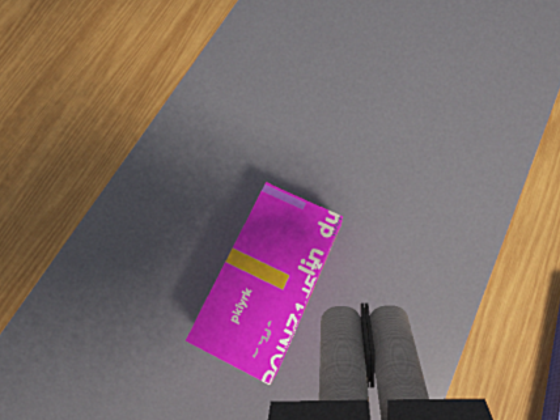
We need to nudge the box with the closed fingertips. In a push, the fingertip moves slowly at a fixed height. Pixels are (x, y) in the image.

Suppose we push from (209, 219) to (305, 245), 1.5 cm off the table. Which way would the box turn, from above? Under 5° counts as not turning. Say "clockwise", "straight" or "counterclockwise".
clockwise
